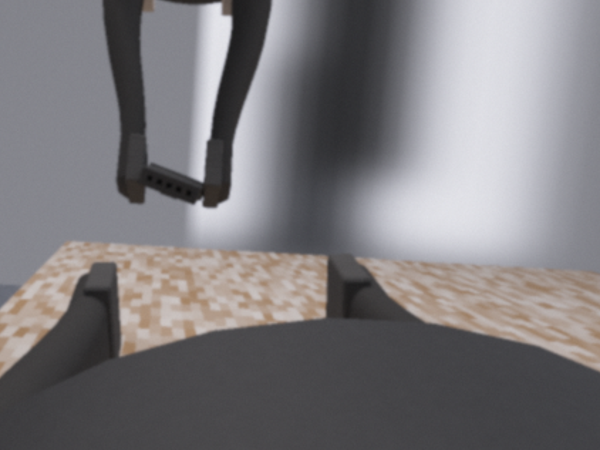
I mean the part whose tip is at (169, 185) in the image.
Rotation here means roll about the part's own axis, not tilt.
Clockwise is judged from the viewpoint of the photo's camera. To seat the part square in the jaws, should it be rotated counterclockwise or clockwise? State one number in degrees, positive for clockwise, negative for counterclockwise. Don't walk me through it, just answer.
-17

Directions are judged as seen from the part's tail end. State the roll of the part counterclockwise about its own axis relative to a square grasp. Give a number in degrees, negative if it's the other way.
17

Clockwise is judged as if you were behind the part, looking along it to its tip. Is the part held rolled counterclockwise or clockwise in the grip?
counterclockwise
